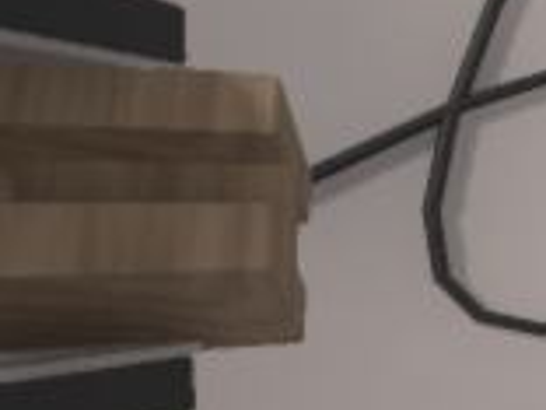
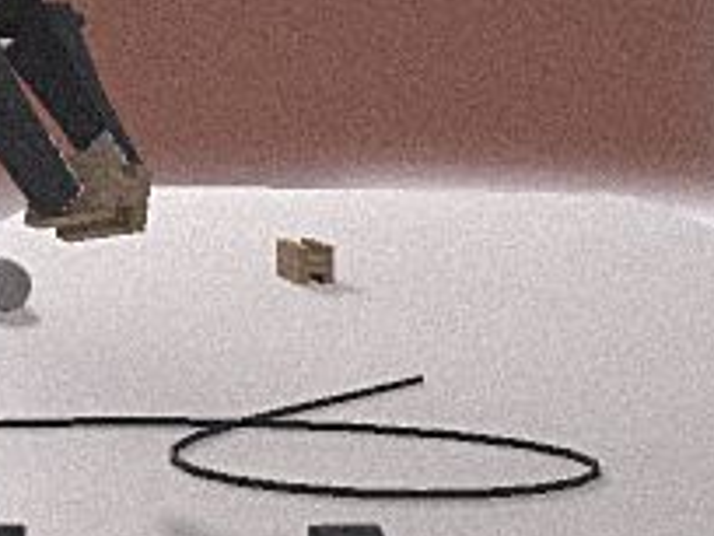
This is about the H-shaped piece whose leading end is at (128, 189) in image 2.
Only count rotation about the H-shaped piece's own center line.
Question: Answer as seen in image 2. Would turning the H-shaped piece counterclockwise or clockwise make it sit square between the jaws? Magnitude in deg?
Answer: counterclockwise, 24 deg

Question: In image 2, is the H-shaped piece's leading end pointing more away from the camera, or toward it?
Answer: toward

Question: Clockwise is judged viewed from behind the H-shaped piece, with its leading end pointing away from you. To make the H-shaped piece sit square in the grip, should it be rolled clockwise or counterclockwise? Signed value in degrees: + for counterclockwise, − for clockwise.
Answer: -24

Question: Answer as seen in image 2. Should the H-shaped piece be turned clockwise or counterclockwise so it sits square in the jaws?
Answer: counterclockwise

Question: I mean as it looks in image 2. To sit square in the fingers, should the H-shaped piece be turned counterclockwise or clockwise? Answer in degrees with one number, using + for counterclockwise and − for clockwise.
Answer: 24
